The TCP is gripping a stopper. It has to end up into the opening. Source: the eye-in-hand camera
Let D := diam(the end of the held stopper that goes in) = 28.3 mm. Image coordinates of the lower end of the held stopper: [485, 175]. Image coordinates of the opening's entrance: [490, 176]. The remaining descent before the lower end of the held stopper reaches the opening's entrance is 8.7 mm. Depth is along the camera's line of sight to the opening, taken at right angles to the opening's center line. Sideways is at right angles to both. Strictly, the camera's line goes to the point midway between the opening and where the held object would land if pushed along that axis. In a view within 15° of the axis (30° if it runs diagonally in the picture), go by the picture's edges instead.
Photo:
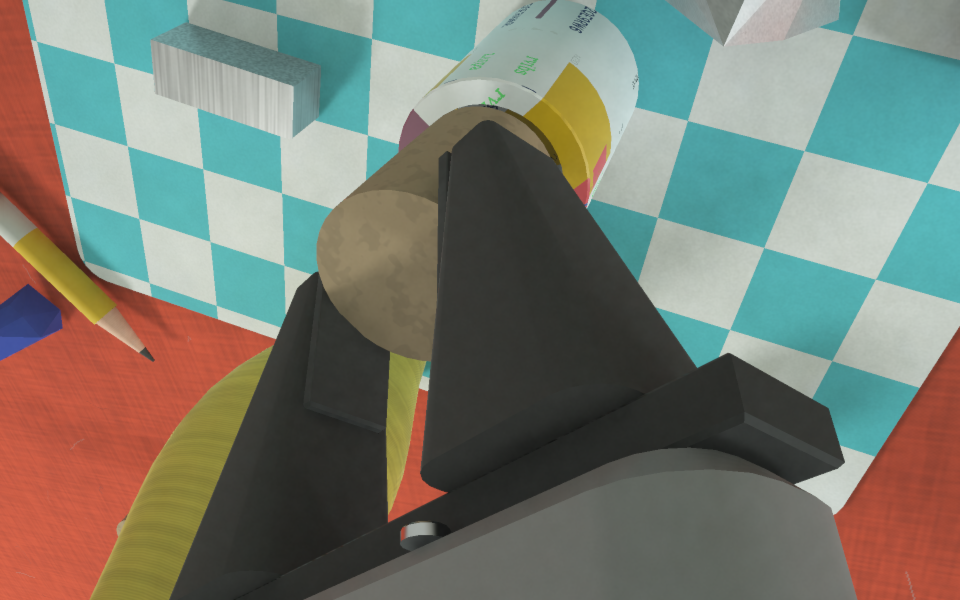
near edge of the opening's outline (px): [530, 121]
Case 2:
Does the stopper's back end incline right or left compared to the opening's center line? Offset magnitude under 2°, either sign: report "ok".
ok
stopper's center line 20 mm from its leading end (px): [445, 229]
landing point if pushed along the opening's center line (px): [499, 155]
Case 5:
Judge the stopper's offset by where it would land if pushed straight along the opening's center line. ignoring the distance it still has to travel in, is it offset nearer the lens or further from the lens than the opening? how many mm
nearer the lens, 5.0 mm
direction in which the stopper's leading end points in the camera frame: [0.33, -0.55, 0.76]
